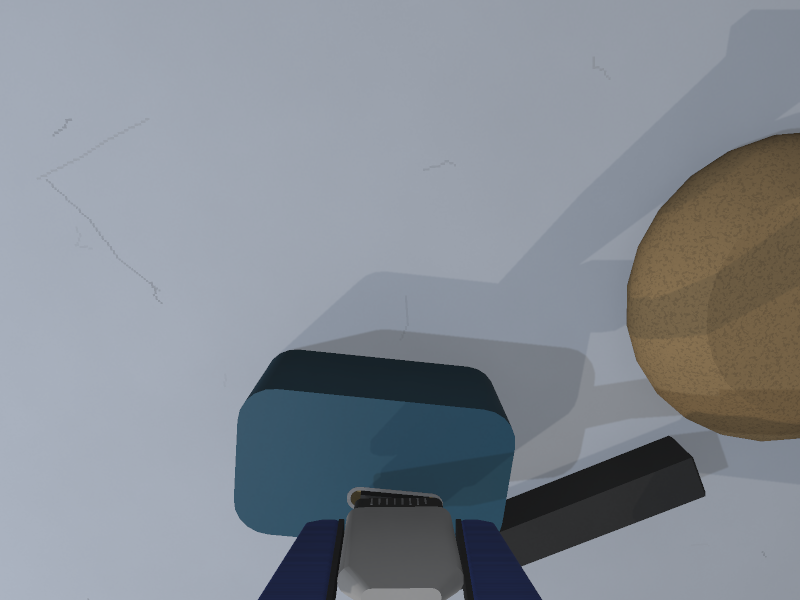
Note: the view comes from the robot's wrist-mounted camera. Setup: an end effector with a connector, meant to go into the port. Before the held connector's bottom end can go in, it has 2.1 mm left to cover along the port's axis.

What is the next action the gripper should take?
Swing the connector's tail end 6 deg farther from the camera, pivoting on its tip. Turn it 6 deg clockwise, as seen from its tail end. Shift the connector 1.0 mm left. Then guide it straight in.
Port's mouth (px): (395, 501)
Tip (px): (398, 505)
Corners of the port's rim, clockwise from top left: (352, 489), (439, 497), (437, 514), (350, 506)
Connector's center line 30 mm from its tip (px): (400, 570)
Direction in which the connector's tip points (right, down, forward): [-0.02, -0.13, 0.99]
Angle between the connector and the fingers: 9 deg
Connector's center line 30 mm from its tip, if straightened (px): (398, 581)
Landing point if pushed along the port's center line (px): (398, 501)
